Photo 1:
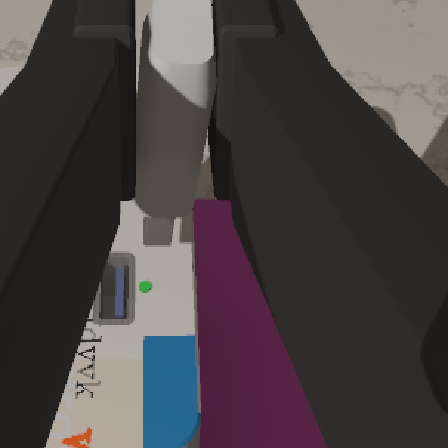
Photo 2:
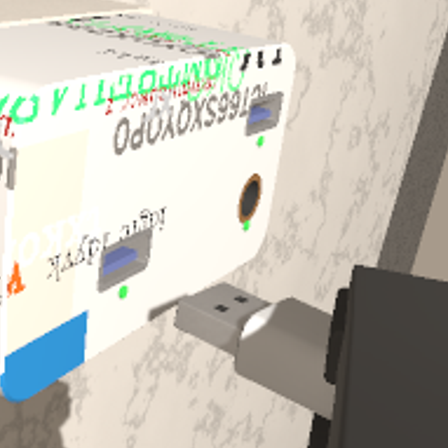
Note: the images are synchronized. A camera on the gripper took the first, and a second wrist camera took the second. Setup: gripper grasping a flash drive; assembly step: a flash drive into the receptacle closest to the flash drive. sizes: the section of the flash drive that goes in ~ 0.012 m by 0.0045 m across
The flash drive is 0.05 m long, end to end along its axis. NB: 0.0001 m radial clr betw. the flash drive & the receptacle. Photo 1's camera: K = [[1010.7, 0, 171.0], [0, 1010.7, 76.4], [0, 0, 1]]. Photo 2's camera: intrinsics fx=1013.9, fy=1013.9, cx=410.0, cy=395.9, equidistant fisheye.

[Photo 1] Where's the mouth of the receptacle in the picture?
[114, 287]

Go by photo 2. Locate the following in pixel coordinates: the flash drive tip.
[198, 303]

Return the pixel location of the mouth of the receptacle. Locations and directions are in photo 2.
[125, 258]

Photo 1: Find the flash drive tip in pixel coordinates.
[157, 215]

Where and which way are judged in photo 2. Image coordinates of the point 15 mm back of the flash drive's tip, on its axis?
[279, 341]

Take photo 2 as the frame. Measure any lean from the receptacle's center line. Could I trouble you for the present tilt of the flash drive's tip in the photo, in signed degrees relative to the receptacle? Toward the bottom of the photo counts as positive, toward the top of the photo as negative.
-6°

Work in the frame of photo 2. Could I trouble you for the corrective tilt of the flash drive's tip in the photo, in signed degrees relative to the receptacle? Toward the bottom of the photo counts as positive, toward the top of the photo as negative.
+6°

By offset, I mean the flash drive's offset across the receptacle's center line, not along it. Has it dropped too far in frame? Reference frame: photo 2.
Yes

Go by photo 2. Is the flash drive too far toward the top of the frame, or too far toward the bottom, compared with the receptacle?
Too far toward the bottom

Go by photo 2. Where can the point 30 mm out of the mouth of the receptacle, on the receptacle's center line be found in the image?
[313, 318]

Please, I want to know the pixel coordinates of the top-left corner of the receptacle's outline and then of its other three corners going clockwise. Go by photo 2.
[104, 254], [148, 233], [145, 263], [101, 285]

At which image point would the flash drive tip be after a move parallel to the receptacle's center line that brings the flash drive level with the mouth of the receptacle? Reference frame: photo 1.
[156, 244]

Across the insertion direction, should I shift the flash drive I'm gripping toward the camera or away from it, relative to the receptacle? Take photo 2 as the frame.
I should shift it toward the camera.

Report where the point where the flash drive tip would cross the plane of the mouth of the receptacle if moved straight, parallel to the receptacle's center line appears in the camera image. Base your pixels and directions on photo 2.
[150, 287]

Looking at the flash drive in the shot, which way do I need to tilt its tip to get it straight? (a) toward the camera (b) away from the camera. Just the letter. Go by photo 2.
a

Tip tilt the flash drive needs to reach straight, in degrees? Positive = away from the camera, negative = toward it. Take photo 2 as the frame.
-6°

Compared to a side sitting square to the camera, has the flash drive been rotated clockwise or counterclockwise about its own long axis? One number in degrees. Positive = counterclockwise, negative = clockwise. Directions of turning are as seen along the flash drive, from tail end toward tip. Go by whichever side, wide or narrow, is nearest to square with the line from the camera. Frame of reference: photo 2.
28

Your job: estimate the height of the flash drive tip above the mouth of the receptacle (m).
0.0086

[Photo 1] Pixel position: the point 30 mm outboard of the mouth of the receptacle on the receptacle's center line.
[109, 174]
